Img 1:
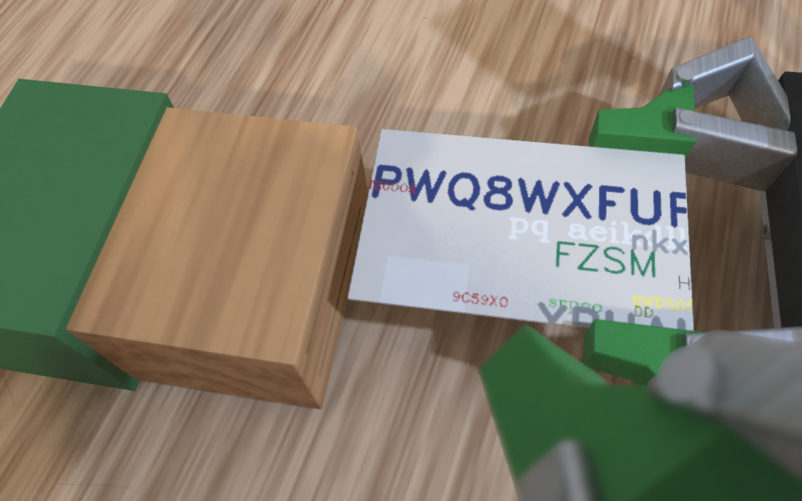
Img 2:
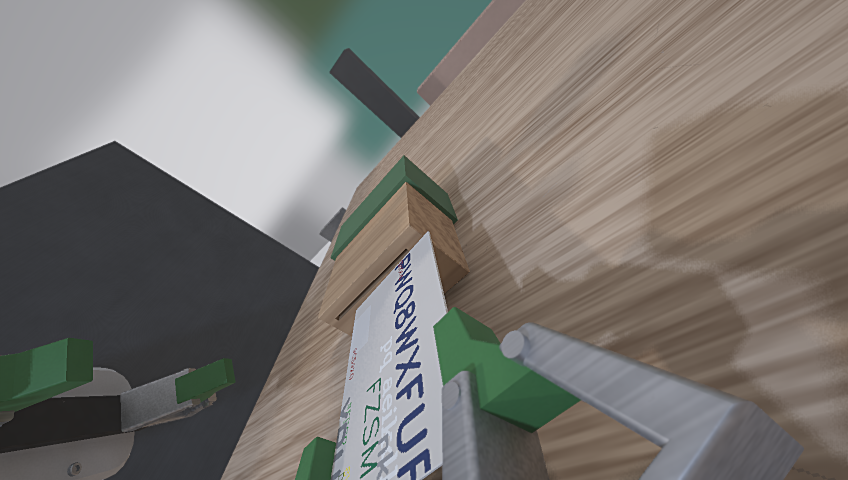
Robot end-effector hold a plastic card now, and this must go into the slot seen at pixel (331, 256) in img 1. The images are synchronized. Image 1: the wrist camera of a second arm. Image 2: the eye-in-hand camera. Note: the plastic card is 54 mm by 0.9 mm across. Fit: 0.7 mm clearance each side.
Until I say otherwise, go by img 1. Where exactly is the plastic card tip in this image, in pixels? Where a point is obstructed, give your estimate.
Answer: [365, 208]
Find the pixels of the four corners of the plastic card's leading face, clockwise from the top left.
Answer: [380, 132], [380, 134], [348, 294], [348, 293]
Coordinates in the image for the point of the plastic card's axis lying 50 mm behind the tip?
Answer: [548, 227]
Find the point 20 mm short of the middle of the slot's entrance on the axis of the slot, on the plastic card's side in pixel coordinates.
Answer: [405, 265]
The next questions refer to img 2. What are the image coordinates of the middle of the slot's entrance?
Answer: [370, 286]
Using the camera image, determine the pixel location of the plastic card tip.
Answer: [390, 273]
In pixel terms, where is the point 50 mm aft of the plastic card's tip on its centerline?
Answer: [390, 363]
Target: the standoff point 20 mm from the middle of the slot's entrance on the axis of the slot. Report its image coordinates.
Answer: [366, 315]
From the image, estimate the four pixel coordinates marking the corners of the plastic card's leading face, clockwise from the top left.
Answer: [425, 233], [427, 234], [359, 309], [357, 308]
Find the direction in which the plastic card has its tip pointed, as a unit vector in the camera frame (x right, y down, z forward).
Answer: [-0.09, -0.48, 0.87]
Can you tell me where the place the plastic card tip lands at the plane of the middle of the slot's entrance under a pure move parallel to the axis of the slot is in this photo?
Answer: [390, 265]
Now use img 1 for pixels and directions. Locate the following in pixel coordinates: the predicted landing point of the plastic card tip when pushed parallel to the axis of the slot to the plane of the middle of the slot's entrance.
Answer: [344, 206]
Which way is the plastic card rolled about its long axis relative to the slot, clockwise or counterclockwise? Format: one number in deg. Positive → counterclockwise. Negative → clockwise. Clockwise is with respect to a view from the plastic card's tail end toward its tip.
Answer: 3
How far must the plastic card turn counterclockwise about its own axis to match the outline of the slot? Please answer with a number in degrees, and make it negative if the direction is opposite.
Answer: -3
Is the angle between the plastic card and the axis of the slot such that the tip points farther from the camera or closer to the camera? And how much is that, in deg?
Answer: Closer, 1 deg
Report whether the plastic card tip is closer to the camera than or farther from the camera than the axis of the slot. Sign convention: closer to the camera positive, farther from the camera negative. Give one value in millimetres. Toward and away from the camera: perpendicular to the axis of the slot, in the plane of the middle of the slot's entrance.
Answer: -8
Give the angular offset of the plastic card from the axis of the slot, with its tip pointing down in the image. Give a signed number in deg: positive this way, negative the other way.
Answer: 1
